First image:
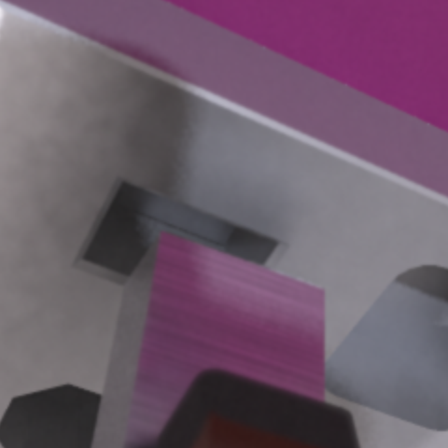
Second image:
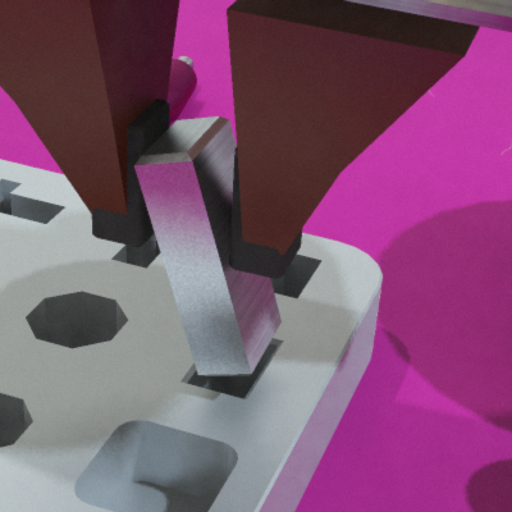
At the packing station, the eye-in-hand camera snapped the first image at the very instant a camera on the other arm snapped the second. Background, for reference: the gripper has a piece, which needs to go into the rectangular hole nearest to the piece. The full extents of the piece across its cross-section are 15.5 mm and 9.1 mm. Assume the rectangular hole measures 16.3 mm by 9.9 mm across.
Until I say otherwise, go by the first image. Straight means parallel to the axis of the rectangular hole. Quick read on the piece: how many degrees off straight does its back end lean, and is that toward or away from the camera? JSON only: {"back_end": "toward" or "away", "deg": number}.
{"back_end": "away", "deg": 16}
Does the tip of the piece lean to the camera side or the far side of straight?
It leans to the camera side, by 16°.
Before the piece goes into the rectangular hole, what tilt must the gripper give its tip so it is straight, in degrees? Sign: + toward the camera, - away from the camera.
-16°
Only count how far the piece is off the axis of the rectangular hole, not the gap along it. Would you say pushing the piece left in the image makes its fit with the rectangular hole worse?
No
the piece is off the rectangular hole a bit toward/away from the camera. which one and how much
toward, 0.7 mm
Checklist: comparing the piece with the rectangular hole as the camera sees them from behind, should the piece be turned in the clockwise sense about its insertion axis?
Yes
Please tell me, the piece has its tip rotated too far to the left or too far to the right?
Too far to the right.
